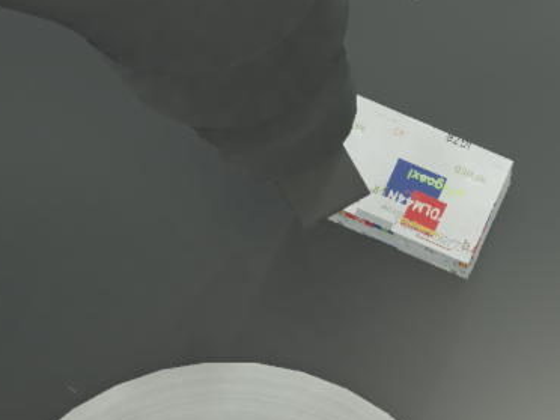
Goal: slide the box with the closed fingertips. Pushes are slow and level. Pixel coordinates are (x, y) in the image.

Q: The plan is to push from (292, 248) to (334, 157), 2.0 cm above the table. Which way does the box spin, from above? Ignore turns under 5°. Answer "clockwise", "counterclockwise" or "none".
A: clockwise
